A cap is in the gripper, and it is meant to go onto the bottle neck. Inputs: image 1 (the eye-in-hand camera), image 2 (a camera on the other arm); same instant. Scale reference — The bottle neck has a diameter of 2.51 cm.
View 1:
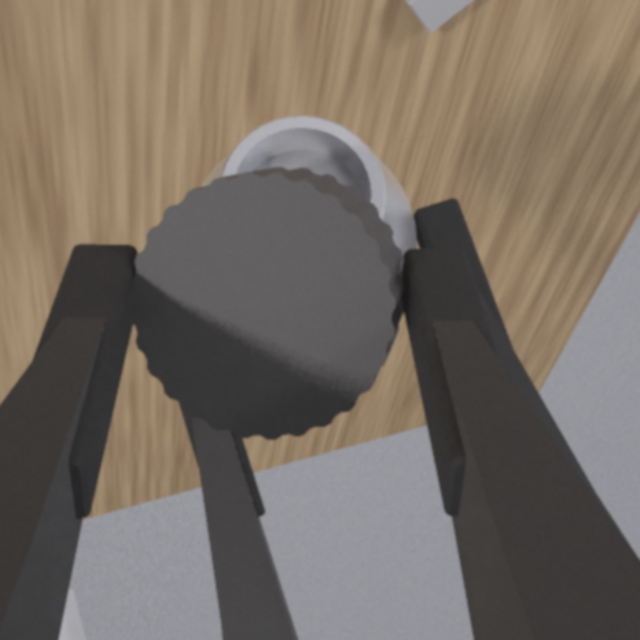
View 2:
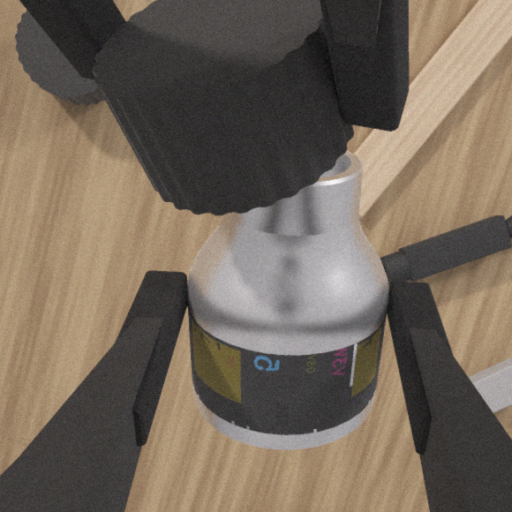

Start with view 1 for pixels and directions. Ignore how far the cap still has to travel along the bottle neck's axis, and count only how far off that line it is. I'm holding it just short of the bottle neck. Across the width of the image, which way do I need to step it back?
To the right.
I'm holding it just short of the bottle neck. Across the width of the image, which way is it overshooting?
To the left.
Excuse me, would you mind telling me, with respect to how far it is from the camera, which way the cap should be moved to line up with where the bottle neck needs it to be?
Farther from the camera
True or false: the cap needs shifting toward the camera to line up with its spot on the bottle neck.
False
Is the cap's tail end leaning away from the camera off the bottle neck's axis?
No
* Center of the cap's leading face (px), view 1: [288, 286]
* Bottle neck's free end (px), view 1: [302, 192]
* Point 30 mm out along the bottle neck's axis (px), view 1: [302, 108]
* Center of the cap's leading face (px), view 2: [250, 141]
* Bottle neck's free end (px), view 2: [294, 158]
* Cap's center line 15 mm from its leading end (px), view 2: [216, 50]
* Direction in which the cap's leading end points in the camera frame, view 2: [0.23, 0.61, 0.76]
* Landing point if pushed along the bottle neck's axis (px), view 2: [250, 185]
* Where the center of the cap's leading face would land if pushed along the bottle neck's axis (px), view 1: [289, 297]
